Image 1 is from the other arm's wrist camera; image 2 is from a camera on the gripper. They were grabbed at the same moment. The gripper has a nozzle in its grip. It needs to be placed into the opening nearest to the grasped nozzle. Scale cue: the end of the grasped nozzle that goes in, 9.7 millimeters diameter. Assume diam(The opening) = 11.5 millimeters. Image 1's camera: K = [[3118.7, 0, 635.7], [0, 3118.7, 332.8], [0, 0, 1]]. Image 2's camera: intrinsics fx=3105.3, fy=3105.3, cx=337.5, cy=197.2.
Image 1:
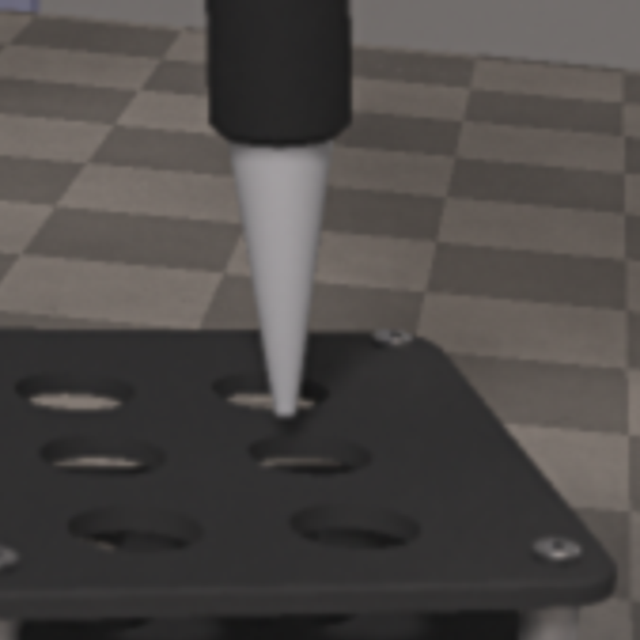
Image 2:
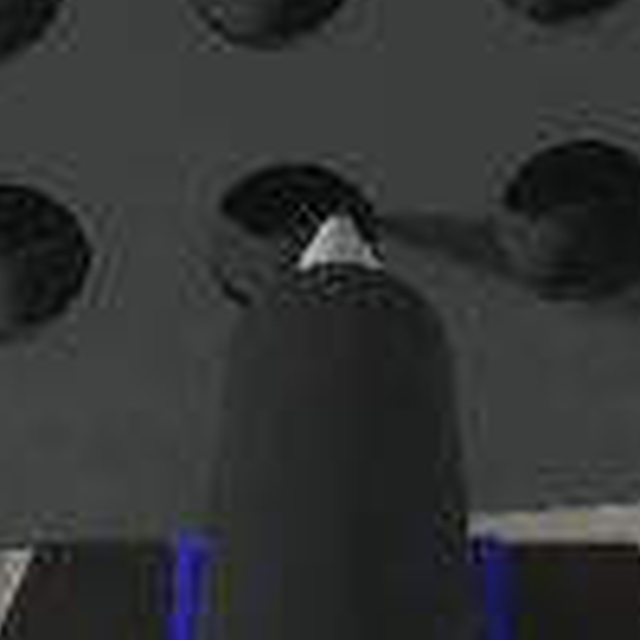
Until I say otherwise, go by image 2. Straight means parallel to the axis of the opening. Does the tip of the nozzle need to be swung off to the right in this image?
No.

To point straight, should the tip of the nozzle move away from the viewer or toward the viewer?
toward

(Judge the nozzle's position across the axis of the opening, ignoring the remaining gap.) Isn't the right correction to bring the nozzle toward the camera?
No

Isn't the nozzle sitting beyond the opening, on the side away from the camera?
No

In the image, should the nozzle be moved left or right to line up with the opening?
Left

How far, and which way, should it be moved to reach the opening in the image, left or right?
3.0 mm left
